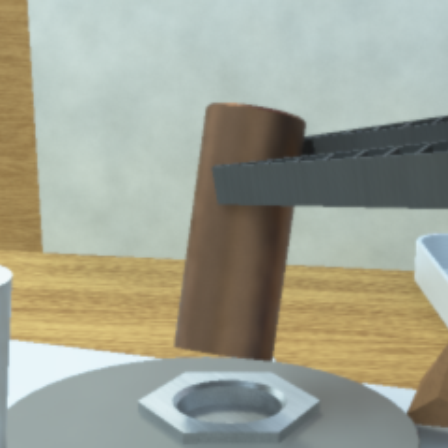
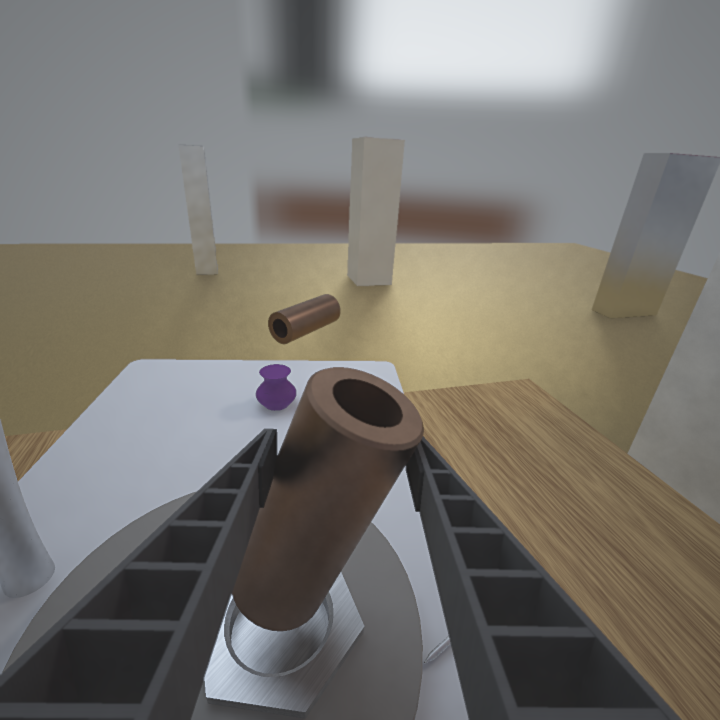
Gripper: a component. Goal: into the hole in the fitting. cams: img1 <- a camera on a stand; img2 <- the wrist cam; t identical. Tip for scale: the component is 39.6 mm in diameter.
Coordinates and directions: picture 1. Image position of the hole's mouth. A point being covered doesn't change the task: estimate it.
(229, 400)

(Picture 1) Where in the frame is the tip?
(223, 353)

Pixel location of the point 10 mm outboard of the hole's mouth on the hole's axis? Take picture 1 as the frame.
(229, 377)

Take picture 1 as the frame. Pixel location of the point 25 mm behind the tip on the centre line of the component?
(232, 291)

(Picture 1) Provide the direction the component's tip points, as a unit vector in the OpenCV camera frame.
[-0.15, 0.98, 0.10]

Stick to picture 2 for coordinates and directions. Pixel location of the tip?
(278, 579)

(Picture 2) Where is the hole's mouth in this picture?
(280, 614)

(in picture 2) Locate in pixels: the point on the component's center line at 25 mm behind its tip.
(297, 541)

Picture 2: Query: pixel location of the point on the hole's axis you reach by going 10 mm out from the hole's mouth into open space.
(279, 600)

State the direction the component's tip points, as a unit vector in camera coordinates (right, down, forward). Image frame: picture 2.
[-0.38, 0.82, 0.43]

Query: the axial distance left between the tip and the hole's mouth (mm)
20.0

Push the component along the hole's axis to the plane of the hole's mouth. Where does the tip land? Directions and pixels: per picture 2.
(280, 608)

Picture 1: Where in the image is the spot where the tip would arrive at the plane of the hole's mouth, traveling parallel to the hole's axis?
(223, 399)

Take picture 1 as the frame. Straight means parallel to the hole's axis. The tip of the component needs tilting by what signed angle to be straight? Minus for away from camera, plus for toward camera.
-18°

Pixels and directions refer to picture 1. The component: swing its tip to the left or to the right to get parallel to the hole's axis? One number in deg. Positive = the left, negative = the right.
-8

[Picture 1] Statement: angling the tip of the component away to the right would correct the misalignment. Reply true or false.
true

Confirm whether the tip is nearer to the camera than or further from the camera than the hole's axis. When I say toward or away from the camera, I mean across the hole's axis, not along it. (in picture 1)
Further

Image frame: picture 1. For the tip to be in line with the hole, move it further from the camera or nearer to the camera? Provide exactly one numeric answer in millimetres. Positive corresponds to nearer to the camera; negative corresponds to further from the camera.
+0.9
